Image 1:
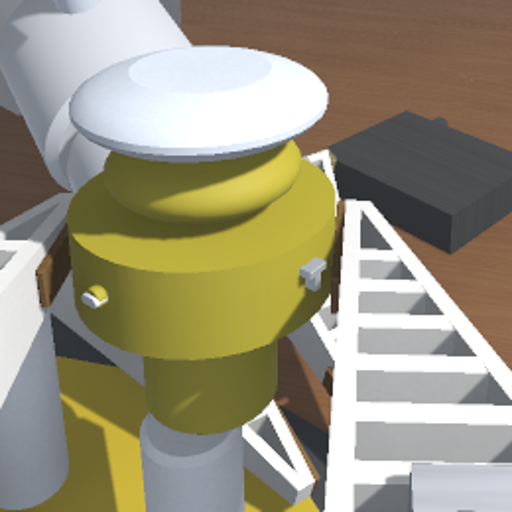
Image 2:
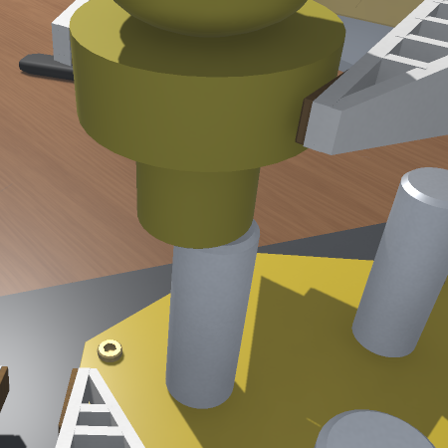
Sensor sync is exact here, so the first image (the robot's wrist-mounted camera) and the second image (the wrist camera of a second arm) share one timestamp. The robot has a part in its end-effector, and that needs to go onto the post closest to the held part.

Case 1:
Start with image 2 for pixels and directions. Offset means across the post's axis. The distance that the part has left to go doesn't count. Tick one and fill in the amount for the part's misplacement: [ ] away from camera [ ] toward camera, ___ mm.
Toward camera, 2 mm
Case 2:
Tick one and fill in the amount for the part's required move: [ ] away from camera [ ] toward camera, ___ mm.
Away from camera, 2 mm
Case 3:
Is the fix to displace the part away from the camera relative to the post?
Yes
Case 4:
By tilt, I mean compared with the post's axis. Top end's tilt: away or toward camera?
toward
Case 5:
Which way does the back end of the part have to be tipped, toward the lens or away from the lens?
Away from the lens
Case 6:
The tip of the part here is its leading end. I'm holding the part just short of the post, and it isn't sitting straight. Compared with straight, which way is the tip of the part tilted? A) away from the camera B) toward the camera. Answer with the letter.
A
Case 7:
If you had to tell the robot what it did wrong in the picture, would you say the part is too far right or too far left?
I'd say it's too far left.
